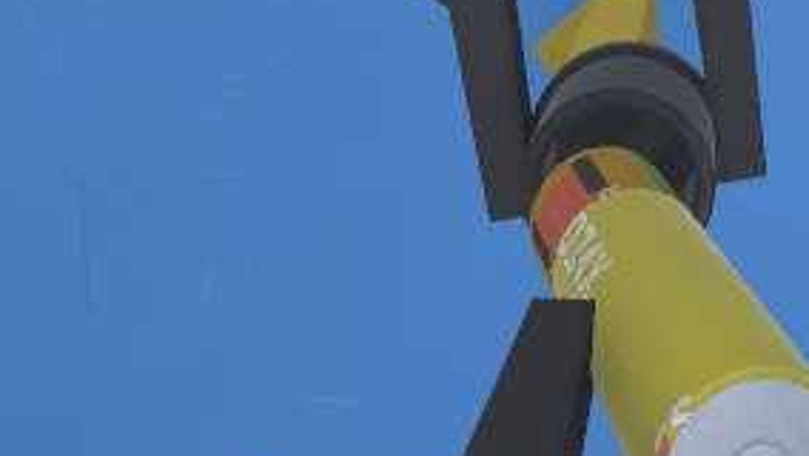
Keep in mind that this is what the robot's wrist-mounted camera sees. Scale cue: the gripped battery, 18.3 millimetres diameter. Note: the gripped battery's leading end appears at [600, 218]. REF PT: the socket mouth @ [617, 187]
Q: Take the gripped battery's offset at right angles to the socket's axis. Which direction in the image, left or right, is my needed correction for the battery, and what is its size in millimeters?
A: Right, 1.2 mm
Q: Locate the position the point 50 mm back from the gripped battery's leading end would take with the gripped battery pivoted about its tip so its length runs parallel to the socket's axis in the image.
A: [558, 395]
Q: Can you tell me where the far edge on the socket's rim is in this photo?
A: [599, 263]
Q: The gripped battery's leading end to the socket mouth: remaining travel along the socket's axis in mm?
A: 9.4 mm
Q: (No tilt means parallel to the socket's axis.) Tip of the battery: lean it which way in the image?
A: Right
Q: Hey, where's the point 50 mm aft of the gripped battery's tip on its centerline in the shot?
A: [708, 397]
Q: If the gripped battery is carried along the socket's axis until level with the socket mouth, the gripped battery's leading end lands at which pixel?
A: [606, 195]
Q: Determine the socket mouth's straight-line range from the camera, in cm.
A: 20.9 cm
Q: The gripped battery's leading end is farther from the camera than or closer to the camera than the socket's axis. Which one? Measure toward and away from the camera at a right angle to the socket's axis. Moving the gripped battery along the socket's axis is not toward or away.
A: Farther
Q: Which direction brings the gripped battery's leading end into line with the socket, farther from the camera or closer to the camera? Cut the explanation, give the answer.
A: Closer
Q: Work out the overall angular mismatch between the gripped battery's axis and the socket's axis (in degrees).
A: 16°
